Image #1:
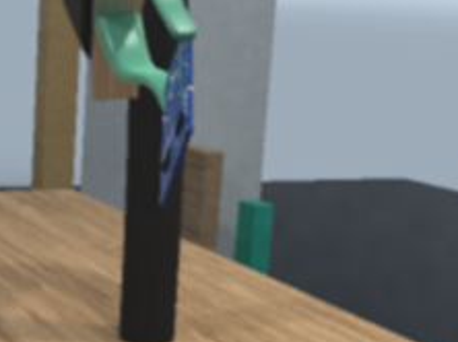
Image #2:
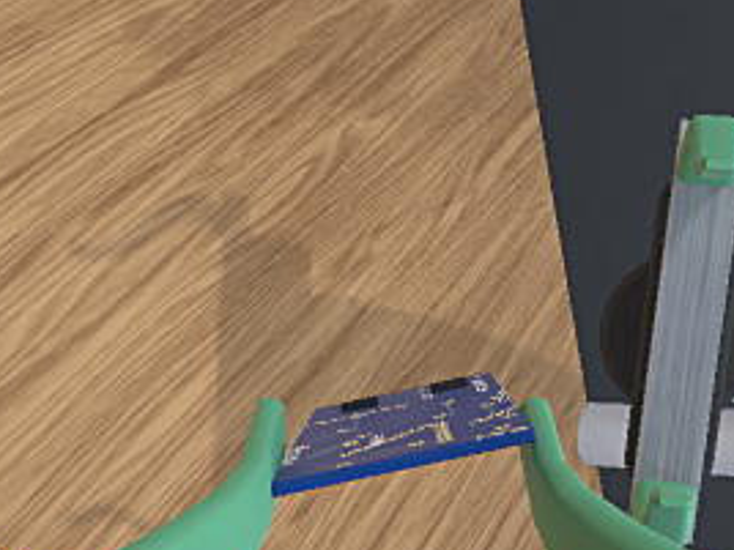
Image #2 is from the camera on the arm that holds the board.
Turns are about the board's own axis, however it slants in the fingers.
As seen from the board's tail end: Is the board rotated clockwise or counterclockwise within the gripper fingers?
Counterclockwise
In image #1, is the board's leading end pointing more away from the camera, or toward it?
Toward
